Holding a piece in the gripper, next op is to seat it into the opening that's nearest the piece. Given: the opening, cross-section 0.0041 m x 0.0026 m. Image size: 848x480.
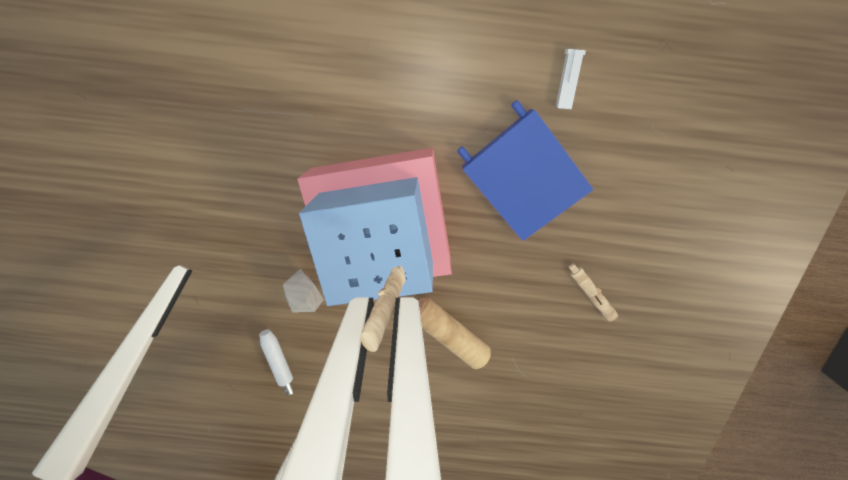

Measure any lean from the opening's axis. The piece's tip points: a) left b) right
b

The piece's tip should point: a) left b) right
a

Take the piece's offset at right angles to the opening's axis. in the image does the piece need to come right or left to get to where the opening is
left

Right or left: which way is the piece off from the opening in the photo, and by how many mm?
Right, 2.6 mm

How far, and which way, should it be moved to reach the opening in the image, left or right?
2.6 mm left

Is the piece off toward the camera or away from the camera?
toward the camera

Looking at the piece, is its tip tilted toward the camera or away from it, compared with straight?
toward

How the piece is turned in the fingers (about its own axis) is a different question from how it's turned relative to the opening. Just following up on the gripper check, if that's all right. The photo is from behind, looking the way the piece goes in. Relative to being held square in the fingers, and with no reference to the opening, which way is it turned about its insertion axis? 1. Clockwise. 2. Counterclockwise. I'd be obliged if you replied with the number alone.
2

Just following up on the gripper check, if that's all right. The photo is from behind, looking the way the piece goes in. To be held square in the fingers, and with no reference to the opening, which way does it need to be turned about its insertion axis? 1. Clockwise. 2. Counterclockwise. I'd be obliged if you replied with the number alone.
1

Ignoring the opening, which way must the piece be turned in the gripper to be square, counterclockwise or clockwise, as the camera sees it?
It must be turned clockwise in the gripper.
